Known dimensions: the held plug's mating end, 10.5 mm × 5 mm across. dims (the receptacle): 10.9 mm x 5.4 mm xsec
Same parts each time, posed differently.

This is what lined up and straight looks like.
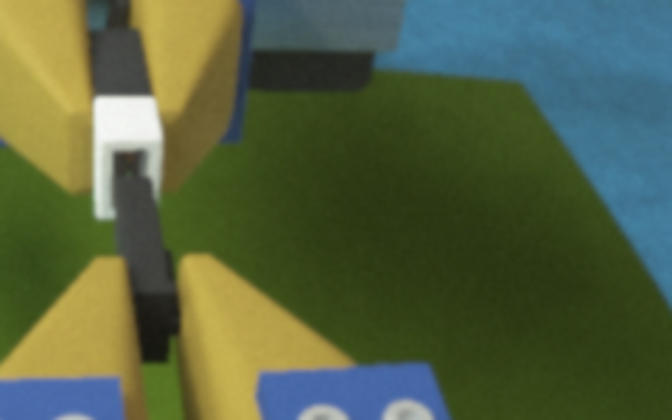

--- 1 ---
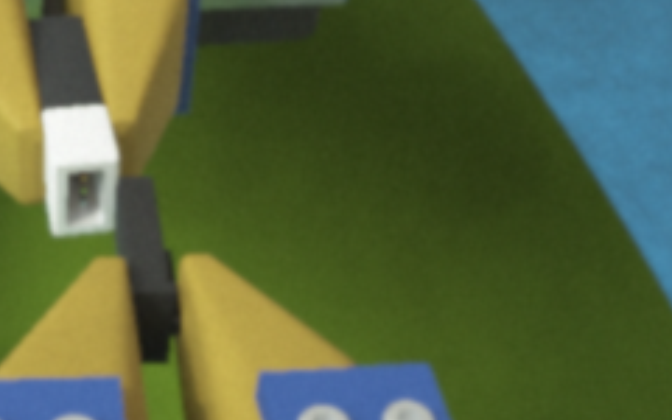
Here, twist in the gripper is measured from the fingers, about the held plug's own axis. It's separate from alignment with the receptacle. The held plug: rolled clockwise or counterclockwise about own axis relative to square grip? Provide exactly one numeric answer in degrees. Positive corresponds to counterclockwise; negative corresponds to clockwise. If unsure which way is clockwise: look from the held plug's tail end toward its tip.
0
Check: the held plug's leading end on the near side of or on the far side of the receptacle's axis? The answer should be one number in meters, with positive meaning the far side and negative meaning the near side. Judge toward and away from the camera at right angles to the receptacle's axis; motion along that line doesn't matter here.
0.0022
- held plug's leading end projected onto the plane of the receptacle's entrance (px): [131, 199]
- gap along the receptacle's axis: 0.0013 m

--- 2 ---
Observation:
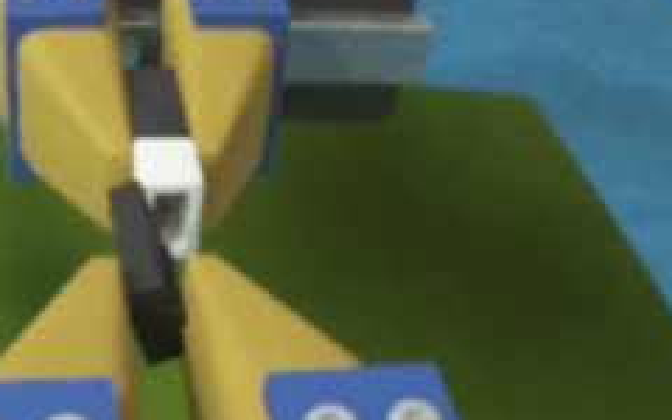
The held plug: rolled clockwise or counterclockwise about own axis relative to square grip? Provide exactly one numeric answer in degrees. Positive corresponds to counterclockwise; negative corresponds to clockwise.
20
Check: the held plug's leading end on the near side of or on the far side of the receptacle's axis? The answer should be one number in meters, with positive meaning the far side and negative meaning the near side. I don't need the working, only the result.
-0.0065
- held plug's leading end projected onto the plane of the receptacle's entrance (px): [131, 192]
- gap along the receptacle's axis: 0.0044 m
